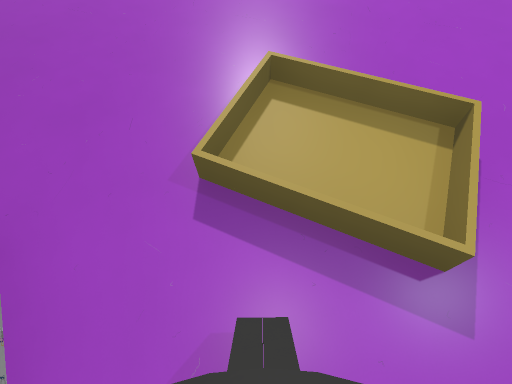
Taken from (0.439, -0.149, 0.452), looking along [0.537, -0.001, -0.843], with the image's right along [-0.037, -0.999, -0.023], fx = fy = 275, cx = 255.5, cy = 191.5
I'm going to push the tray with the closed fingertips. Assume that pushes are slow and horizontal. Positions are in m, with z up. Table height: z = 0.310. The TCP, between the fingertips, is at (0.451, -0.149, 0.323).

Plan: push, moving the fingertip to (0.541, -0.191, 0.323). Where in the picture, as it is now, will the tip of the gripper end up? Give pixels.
(325, 160)

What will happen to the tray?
It slides along with almost no turn.

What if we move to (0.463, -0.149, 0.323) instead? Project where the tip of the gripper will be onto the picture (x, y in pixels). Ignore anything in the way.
(261, 302)

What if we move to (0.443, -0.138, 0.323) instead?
(234, 355)
